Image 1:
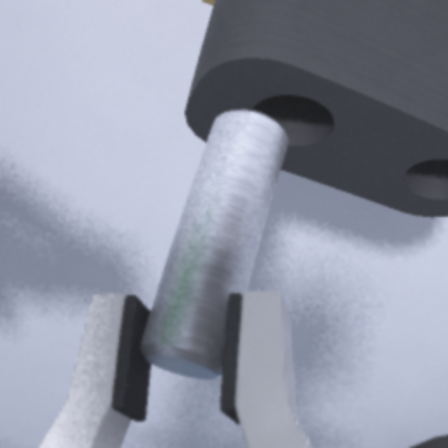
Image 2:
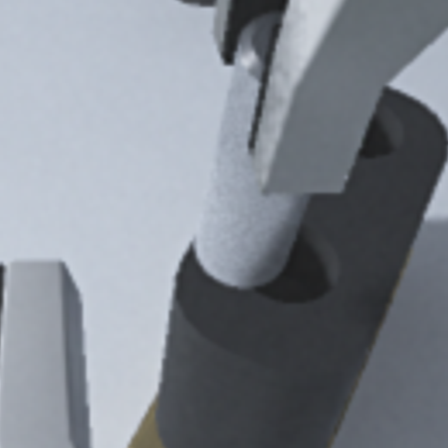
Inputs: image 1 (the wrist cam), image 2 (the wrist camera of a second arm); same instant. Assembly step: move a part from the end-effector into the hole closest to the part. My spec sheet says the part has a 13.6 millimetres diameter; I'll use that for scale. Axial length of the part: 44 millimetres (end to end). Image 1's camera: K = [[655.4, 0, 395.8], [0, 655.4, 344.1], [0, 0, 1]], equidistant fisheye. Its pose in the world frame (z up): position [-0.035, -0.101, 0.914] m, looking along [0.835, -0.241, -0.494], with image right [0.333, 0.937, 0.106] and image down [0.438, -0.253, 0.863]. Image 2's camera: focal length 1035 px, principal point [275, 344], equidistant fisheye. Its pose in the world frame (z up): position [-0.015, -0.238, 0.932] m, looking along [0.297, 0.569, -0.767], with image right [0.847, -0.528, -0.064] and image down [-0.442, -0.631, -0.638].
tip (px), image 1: [252, 129]
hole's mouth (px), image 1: [292, 121]
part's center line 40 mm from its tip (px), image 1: [187, 344]
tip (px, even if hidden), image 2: [240, 251]
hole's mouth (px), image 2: [287, 261]
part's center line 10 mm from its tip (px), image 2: [251, 212]
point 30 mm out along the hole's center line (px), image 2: [327, 123]
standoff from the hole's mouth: 9 mm
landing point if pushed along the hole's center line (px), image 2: [231, 289]
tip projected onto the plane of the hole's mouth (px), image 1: [259, 89]

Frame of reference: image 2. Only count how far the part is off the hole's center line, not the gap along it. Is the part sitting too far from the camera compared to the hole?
No

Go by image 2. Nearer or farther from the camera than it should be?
nearer

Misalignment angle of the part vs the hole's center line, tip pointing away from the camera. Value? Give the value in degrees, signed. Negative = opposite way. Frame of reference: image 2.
7
